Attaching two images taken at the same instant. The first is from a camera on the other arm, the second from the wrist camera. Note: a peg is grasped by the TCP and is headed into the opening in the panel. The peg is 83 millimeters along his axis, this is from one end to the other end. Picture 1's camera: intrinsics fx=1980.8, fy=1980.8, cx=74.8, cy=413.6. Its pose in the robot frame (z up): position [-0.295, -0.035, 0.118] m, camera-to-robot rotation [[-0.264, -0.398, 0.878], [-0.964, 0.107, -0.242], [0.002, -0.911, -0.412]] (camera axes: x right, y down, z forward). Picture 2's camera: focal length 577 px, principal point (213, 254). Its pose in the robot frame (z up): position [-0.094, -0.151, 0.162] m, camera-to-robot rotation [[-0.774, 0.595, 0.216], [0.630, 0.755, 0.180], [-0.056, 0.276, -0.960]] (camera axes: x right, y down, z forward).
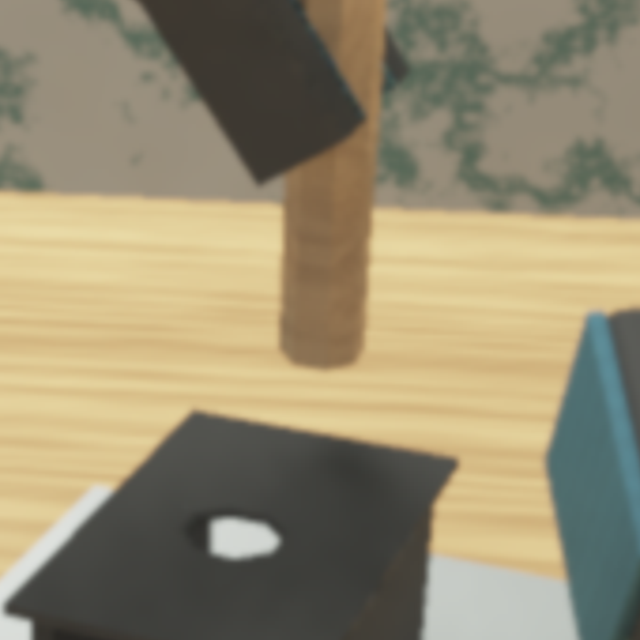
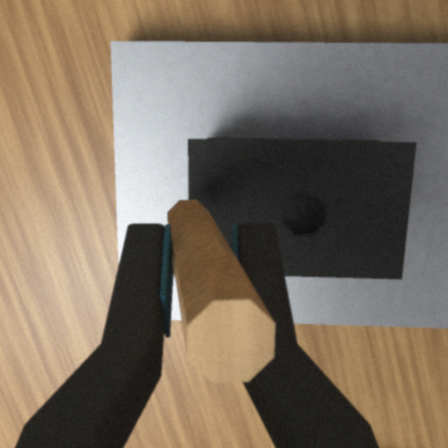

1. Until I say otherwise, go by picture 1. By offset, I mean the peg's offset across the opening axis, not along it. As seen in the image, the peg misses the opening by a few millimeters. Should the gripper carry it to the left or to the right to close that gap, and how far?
To the left, 10.4 mm
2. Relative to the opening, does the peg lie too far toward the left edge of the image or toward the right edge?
It lies too far toward the right edge.
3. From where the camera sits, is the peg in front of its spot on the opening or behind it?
behind
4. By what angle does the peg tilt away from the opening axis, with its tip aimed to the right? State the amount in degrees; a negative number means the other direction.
1
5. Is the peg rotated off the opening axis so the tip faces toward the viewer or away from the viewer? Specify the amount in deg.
away, 10°
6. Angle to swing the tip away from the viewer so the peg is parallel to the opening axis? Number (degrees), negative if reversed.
-10
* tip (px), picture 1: (321, 348)
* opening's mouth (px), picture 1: (233, 531)
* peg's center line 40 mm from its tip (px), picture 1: (334, 79)
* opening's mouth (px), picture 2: (305, 215)
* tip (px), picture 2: (188, 220)
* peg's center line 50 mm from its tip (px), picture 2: (205, 270)
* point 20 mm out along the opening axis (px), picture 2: (312, 231)
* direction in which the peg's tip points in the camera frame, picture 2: [-0.11, -0.24, 0.97]
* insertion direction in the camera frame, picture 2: [0.06, -0.28, 0.96]
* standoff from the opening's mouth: 13.1 mm
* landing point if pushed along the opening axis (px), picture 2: (192, 210)
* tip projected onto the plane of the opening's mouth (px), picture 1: (316, 435)
